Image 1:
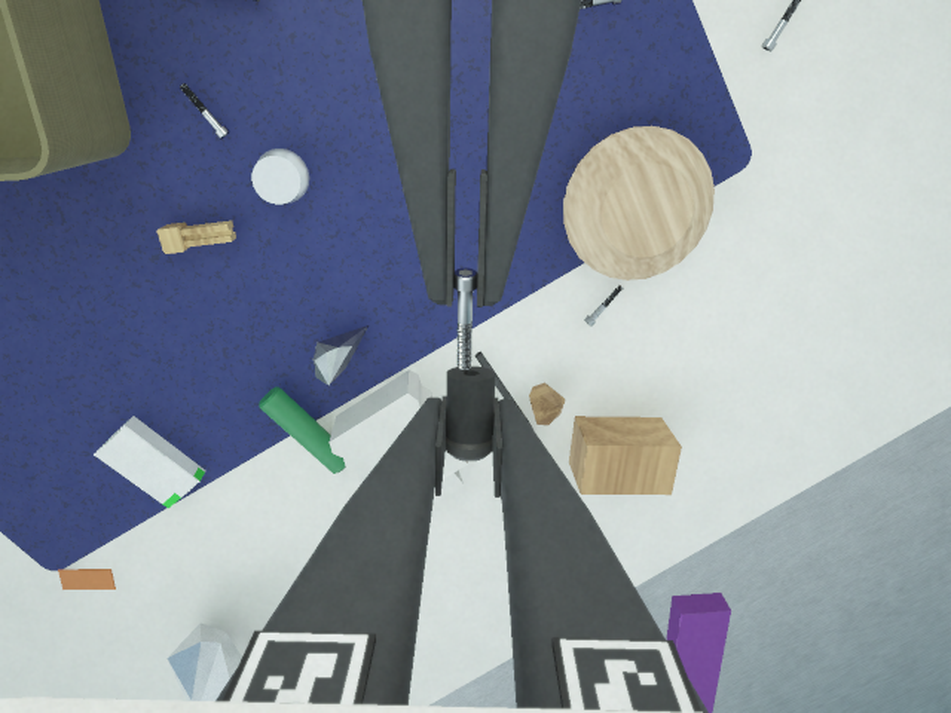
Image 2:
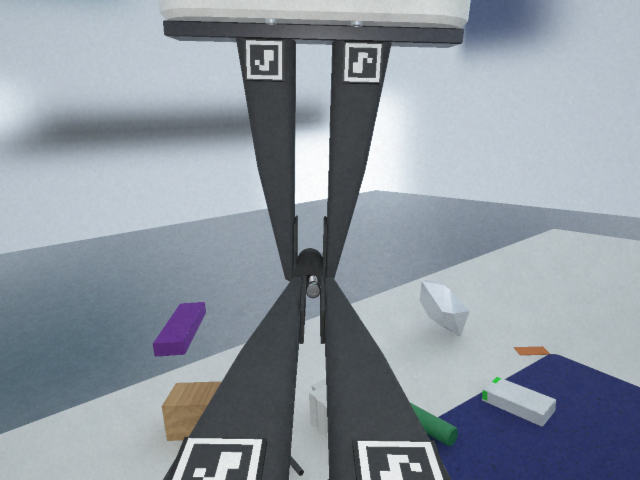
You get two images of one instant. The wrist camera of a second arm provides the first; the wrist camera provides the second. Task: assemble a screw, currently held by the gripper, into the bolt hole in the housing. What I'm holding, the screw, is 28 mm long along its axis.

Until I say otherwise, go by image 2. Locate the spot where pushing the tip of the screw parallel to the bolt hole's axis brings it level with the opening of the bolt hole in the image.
(313, 277)
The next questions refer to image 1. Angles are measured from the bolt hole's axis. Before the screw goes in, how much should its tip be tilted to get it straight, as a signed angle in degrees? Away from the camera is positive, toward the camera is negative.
-17.4°
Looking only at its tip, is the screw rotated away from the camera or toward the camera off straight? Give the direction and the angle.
Away from the camera, 17.4°
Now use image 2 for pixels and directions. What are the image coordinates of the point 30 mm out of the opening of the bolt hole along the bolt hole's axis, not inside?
(308, 311)
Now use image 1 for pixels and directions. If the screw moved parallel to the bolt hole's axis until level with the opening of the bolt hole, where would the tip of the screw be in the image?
(464, 373)
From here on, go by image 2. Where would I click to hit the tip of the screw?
(313, 279)
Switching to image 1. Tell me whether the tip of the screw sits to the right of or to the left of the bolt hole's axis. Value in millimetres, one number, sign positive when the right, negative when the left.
-1.9
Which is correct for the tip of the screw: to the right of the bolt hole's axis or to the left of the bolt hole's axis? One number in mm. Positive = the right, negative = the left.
-1.9
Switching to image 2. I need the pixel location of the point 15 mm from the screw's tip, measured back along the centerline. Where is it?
(313, 285)
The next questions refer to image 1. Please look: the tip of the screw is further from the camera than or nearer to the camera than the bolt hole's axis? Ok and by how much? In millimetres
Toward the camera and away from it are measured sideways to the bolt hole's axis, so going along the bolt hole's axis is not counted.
0.7 mm nearer
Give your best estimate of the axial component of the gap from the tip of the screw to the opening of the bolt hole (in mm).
2.0
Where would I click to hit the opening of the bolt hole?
(470, 373)
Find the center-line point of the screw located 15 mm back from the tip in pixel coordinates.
(464, 319)
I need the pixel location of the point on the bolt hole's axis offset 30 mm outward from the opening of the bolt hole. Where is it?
(473, 264)
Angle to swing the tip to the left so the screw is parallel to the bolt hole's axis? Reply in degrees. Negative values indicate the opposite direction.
0.3
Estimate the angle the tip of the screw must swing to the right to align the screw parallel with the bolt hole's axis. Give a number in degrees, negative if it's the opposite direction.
-0.3
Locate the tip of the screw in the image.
(464, 366)
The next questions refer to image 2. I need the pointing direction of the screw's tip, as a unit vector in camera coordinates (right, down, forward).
[-0.01, -0.06, 1.00]
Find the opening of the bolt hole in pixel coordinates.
(309, 278)
